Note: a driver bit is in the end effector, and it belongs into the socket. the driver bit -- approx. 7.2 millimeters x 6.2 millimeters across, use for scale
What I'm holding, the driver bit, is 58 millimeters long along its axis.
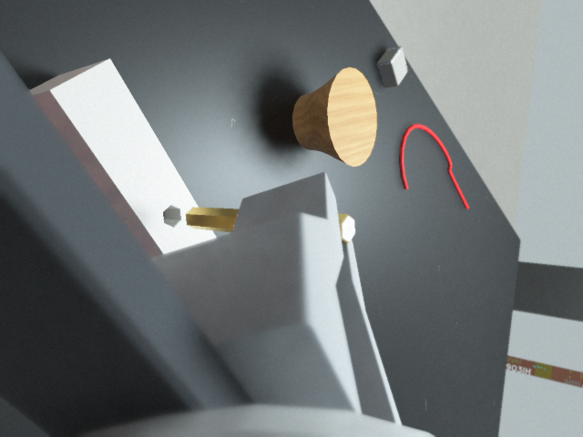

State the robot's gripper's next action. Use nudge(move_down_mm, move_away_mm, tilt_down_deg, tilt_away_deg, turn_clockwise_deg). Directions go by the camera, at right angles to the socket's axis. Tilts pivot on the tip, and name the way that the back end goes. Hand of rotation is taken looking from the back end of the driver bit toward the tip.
nudge(0.0, 0.0, 0, 0, 0)
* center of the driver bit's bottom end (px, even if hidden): [192, 217]
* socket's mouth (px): [172, 216]
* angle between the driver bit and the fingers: 58°
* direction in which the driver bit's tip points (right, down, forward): [-0.79, -0.04, 0.61]
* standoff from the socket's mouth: 1.1 cm
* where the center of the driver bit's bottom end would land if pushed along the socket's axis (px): [172, 216]
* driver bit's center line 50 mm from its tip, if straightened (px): [322, 228]
